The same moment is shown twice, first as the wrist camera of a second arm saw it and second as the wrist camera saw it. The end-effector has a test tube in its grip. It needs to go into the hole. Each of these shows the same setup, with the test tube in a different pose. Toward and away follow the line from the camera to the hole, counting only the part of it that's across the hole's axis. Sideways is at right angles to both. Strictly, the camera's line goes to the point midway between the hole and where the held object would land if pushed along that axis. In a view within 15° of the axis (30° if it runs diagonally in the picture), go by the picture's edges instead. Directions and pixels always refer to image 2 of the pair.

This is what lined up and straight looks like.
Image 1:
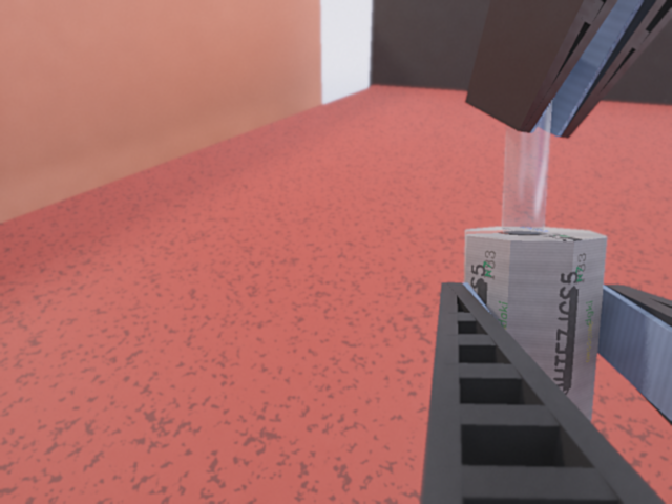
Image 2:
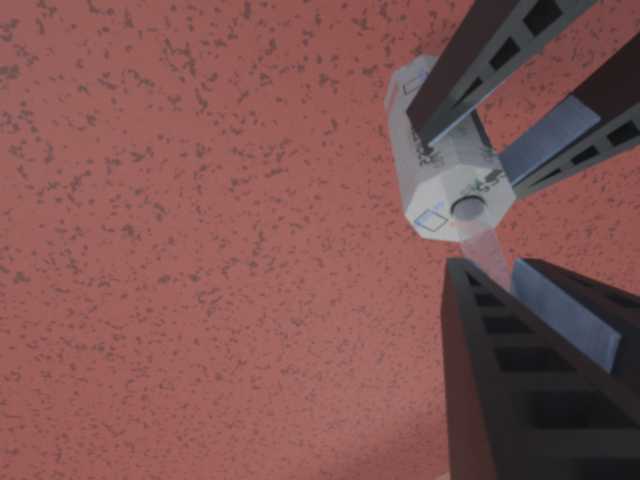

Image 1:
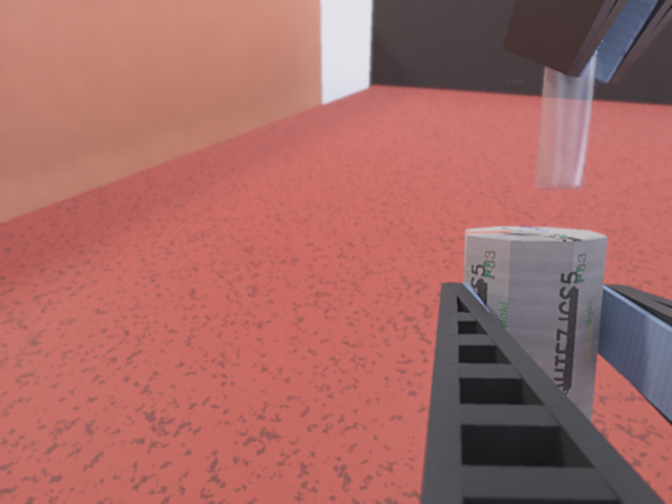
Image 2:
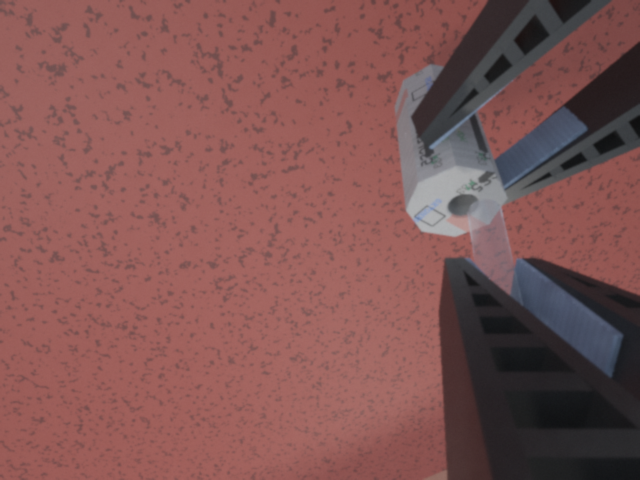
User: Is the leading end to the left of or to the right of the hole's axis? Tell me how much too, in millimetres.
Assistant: Right, 5.2 mm

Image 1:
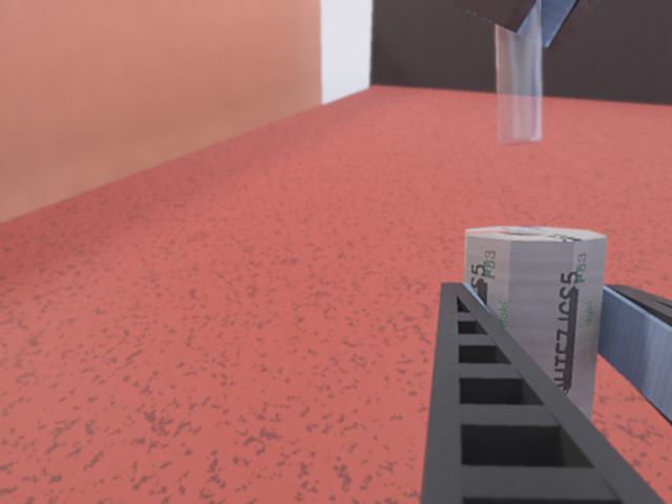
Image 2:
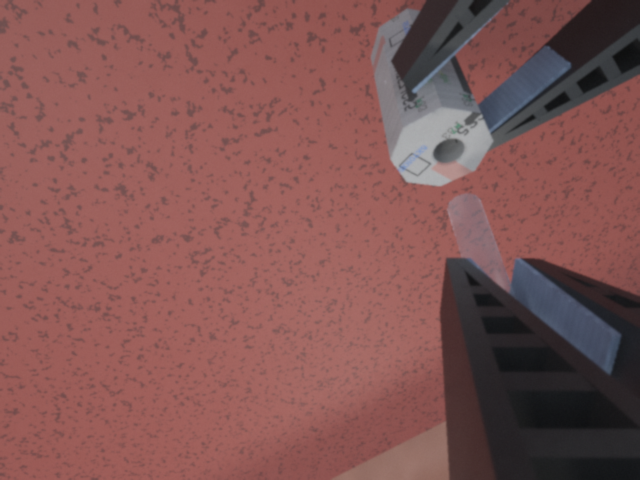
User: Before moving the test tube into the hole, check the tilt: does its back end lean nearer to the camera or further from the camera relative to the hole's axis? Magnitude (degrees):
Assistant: Further, 3.7 degrees
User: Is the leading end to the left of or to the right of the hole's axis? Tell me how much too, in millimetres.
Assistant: Left, 0.7 mm

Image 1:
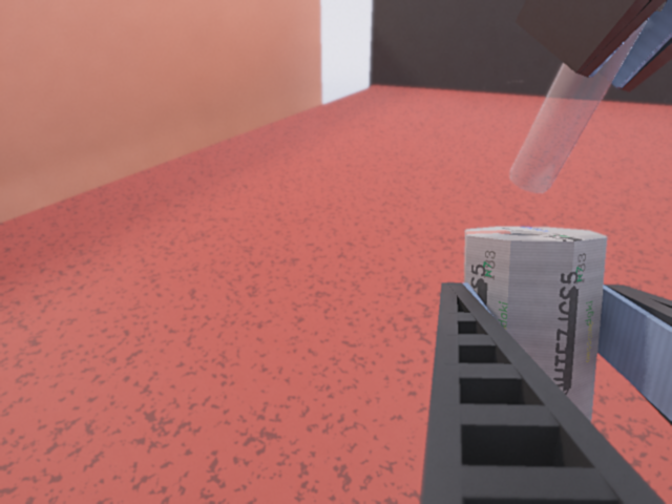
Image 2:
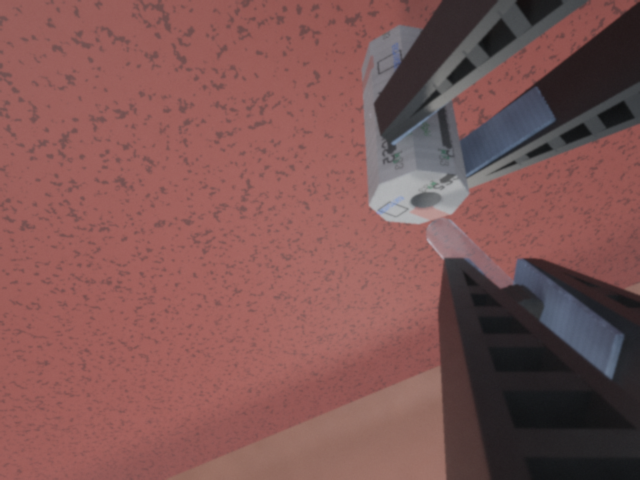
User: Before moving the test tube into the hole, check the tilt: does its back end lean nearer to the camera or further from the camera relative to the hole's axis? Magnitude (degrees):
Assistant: Nearer, 28.0 degrees
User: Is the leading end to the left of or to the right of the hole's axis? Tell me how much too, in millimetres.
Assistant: Right, 2.6 mm

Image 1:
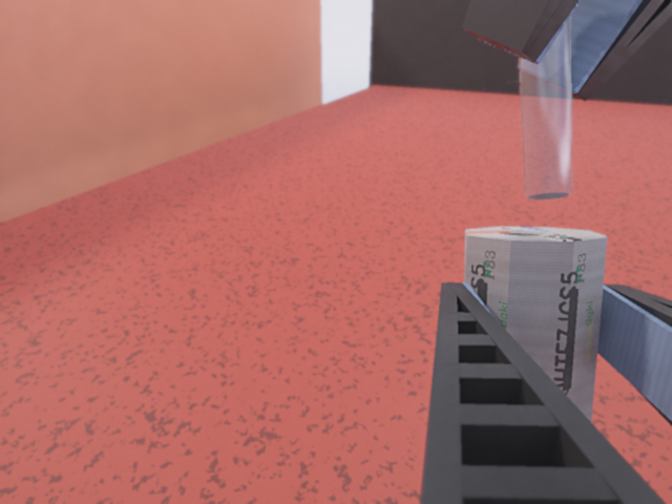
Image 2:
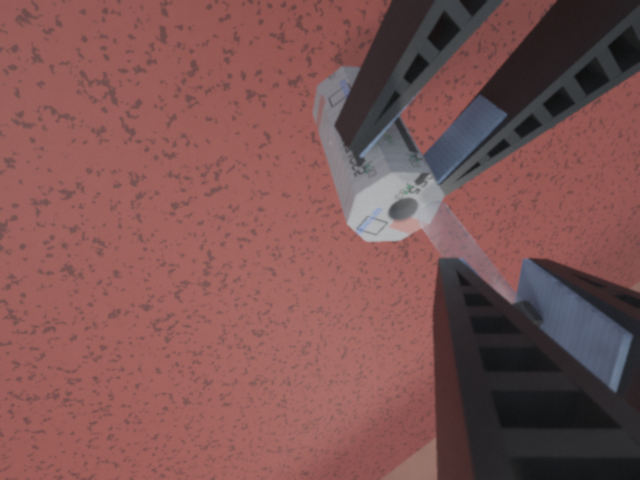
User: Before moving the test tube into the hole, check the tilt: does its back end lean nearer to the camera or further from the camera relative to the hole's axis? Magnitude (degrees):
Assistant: Further, 4.9 degrees
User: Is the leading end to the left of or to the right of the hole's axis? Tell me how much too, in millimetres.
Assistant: Right, 6.6 mm
